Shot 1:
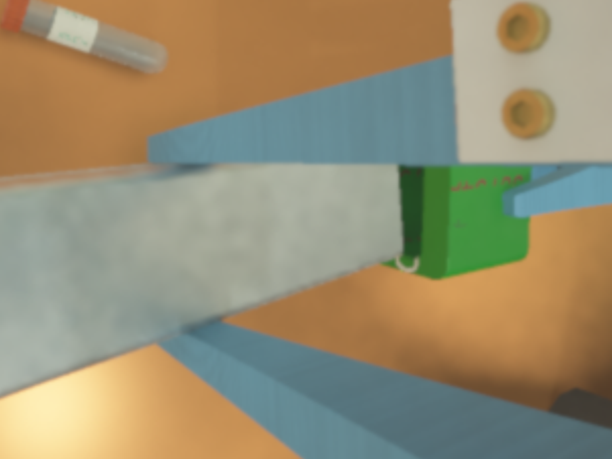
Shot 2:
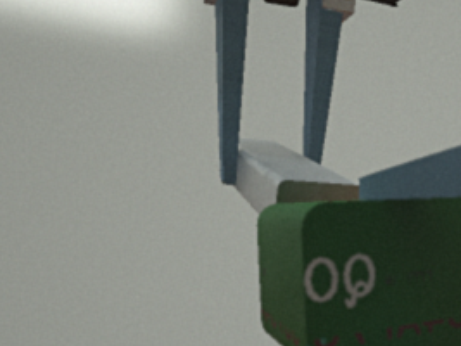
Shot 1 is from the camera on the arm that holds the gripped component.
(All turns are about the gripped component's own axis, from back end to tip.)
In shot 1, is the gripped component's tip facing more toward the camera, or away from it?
away
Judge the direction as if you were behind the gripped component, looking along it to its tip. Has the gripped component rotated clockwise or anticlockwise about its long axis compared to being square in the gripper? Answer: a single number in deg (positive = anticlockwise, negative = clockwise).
0
